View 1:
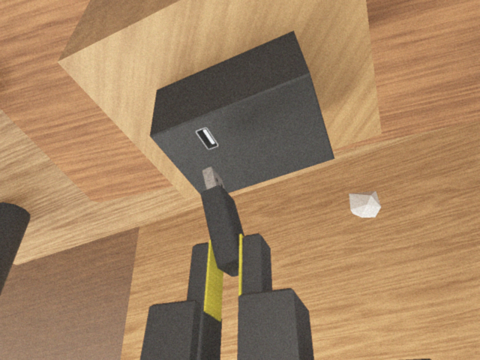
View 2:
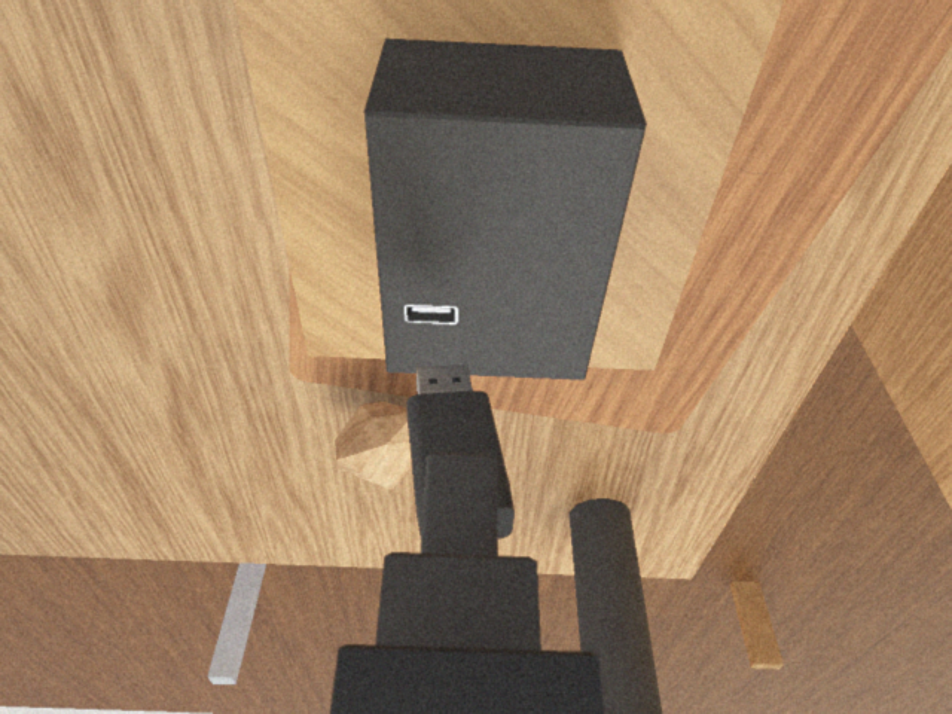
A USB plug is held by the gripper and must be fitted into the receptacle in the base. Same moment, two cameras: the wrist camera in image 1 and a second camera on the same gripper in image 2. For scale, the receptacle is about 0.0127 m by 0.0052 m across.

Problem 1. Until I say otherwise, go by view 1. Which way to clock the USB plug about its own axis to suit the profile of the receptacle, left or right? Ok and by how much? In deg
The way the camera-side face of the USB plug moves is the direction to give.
Left, 1 degree
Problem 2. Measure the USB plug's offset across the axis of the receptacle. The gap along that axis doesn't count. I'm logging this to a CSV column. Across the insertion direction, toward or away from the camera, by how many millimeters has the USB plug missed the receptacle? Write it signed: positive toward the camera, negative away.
-3.3
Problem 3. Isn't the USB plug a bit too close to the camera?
No
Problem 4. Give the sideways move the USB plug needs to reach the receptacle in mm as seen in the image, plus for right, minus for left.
-1.9 mm
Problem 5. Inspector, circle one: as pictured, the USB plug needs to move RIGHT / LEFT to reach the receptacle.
Left
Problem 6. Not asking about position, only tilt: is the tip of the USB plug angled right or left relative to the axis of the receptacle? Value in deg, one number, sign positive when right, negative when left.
-10
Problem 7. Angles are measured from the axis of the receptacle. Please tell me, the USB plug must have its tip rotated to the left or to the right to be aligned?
To the right.
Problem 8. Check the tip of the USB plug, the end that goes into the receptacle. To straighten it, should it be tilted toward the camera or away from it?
Away from it
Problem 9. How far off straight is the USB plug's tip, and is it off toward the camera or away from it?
5°, toward the camera
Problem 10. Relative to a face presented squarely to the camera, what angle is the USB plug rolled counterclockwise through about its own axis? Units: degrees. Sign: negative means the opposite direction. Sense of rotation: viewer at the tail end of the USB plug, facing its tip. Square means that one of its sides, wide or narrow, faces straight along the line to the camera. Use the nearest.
16
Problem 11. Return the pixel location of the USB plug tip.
(212, 174)
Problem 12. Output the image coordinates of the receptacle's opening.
(207, 138)
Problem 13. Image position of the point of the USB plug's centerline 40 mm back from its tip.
(233, 258)
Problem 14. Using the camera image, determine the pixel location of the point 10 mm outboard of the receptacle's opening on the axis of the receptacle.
(207, 153)
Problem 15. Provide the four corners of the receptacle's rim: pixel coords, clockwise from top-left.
(196, 131), (206, 127), (218, 145), (208, 149)
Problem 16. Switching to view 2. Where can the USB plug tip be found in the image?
(441, 371)
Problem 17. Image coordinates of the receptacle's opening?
(431, 314)
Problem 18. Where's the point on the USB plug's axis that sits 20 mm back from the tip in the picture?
(452, 433)
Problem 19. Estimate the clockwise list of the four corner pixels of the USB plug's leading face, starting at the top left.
(416, 365), (467, 363), (466, 377), (416, 380)
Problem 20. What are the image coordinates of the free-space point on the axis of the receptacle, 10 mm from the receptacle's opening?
(428, 342)
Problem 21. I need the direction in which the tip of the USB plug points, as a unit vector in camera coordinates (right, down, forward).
[-0.15, -0.63, 0.76]
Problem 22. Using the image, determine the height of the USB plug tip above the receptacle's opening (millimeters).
19.9 mm
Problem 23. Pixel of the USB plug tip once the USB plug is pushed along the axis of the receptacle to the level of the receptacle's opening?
(446, 314)
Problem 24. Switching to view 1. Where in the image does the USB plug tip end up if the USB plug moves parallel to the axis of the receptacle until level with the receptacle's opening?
(211, 143)
